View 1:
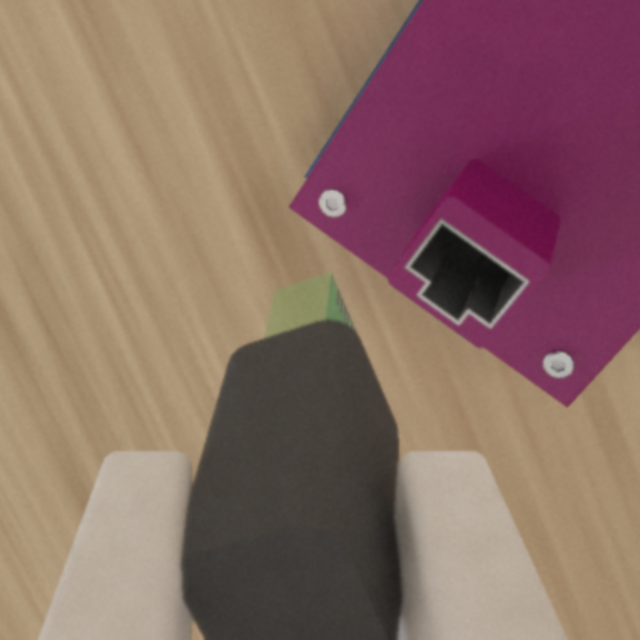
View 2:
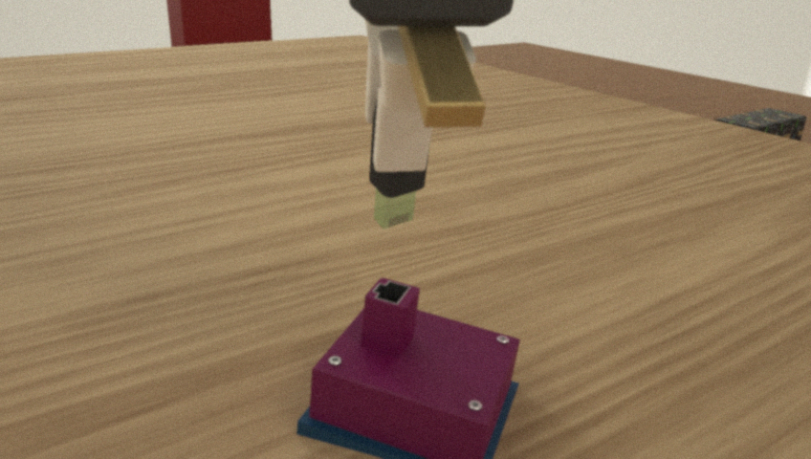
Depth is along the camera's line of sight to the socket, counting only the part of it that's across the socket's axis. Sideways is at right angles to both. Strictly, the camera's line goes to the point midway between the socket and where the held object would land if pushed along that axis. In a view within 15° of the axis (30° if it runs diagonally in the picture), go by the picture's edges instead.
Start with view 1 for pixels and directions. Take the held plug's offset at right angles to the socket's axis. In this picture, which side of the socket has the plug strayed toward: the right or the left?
It has strayed toward the left.

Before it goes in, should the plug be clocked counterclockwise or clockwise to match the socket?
counterclockwise

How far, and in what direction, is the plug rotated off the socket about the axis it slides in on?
36.8 degrees clockwise

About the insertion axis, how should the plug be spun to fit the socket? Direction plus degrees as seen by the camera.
CCW 36.8°

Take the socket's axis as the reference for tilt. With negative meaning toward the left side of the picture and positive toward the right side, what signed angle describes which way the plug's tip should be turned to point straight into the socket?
+13.6°

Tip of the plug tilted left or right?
Left

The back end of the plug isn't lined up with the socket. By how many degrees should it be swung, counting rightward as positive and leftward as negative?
-13.6°
